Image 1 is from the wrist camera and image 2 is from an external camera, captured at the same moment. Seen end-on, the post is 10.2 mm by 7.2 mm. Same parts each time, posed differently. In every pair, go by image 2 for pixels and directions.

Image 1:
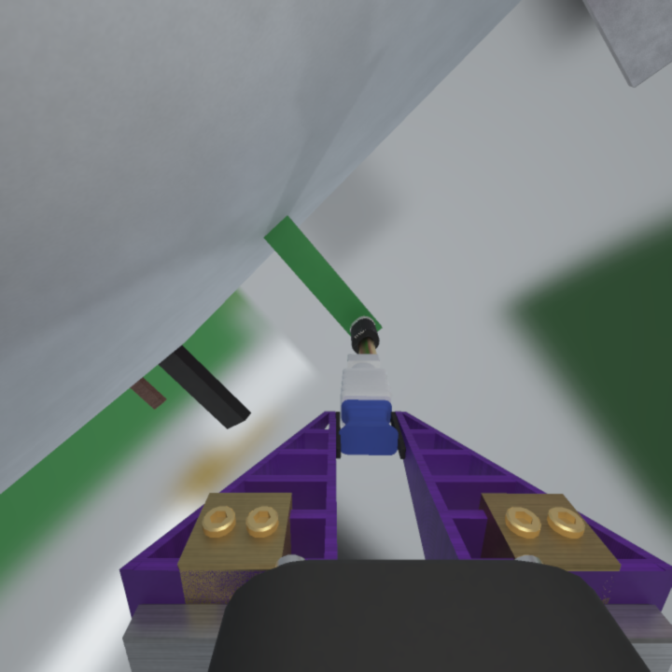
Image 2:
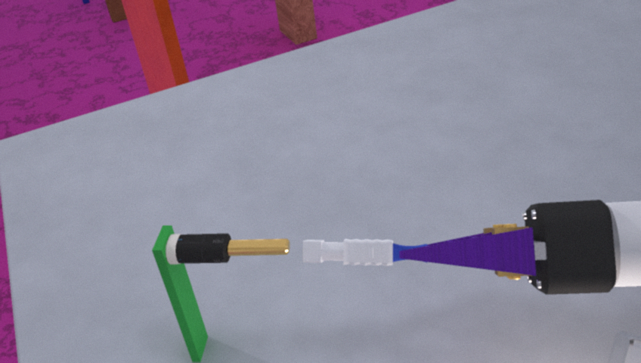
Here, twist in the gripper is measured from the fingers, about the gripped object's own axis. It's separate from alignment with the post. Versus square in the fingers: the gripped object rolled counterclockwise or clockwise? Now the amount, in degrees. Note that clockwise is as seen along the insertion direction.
counterclockwise, 0.9°
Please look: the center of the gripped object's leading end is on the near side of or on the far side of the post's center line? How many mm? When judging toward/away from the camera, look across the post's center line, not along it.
far side, 4 mm
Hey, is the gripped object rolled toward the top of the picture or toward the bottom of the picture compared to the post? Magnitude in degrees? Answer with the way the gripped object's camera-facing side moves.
up, 40.0°
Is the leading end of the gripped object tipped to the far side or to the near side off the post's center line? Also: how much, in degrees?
near side, 1.9°
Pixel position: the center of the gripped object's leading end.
(304, 250)
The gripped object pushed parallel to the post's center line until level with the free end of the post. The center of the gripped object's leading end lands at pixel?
(290, 251)

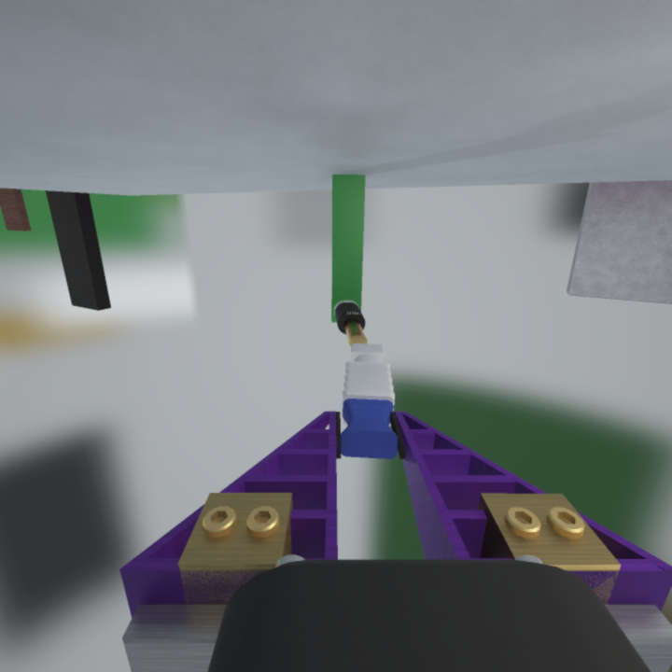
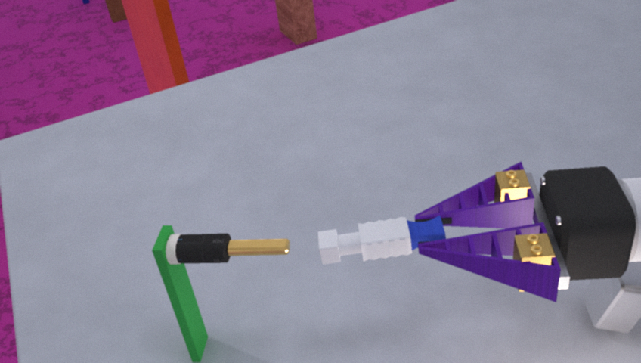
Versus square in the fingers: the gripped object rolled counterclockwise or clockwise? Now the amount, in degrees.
0.0°
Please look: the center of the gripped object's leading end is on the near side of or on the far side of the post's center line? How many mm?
near side, 2 mm
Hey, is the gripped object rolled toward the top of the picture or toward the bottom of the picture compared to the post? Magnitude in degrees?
down, 0.1°
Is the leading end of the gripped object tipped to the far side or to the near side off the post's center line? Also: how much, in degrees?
near side, 4.1°
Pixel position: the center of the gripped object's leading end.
(320, 248)
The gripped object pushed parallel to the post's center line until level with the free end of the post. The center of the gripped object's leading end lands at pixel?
(288, 248)

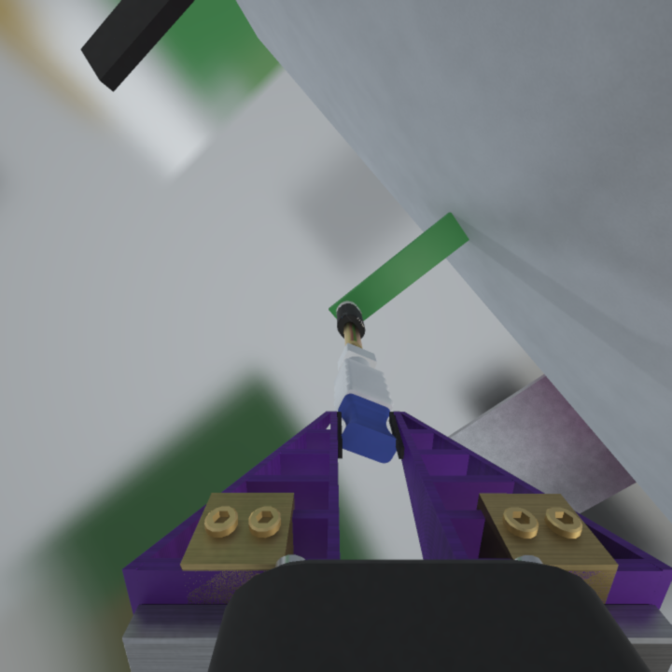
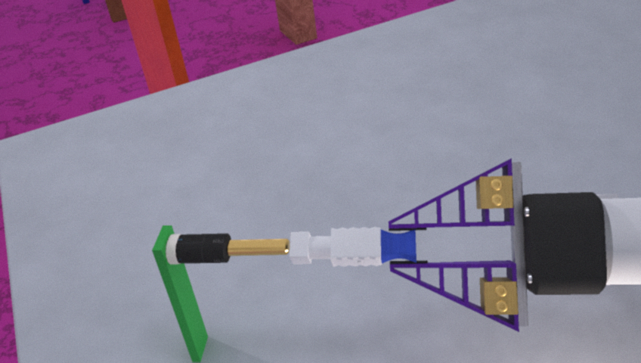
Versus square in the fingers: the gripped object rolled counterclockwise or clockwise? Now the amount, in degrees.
clockwise, 23.3°
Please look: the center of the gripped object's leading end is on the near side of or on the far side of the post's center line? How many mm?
near side, 4 mm
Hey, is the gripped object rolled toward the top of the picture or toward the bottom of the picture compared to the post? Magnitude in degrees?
down, 27.2°
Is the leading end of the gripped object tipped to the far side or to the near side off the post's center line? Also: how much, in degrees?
0.0°
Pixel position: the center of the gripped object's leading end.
(291, 248)
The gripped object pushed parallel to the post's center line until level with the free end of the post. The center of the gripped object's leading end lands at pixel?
(287, 248)

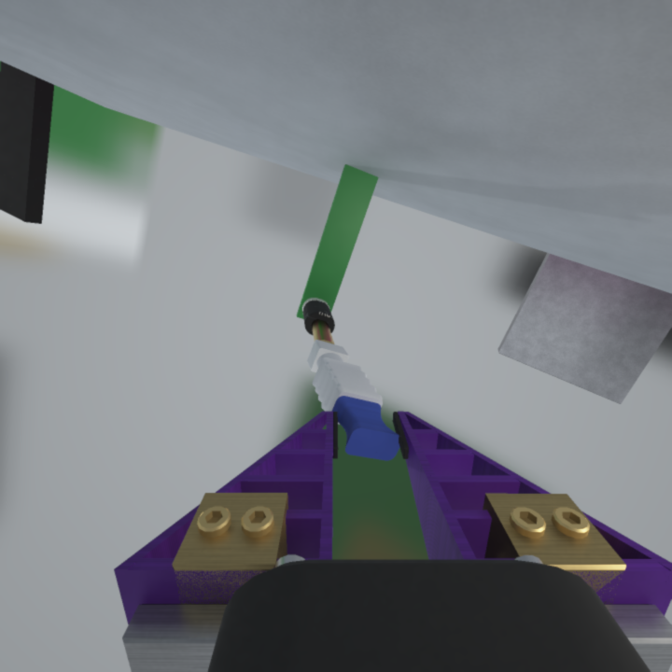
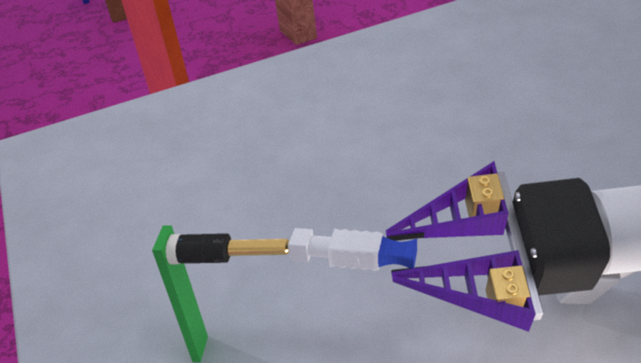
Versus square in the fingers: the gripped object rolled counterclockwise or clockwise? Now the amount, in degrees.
clockwise, 21.6°
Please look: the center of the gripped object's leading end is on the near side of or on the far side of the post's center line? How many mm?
near side, 2 mm
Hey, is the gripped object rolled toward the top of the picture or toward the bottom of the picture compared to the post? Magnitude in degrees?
up, 2.5°
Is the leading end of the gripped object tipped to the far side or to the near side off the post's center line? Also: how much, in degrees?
far side, 5.1°
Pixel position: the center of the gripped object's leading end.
(292, 244)
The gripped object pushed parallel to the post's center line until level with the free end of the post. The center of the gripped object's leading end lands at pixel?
(288, 244)
